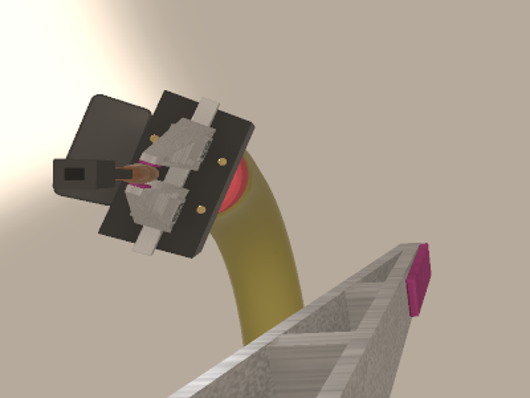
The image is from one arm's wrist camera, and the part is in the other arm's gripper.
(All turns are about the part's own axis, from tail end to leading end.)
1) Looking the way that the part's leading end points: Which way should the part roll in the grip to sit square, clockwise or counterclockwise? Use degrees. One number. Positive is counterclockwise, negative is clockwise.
20
